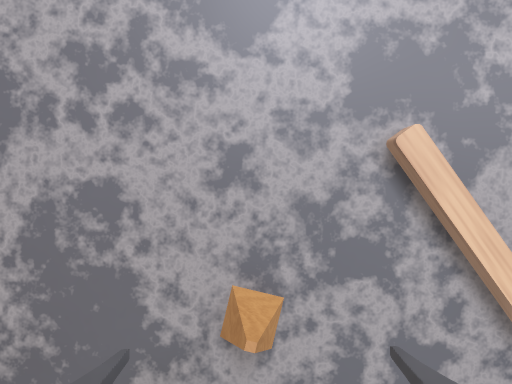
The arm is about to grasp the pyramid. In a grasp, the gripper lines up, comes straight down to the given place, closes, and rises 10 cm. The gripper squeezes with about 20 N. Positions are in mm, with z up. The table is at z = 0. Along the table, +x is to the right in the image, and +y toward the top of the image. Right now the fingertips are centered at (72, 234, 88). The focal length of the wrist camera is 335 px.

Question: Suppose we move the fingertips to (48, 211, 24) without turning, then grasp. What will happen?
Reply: It's held firmly, and lifts cleanly.

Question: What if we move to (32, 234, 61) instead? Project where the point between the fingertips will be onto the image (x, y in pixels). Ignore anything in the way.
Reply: (173, 322)

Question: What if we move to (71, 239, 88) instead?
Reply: (258, 338)
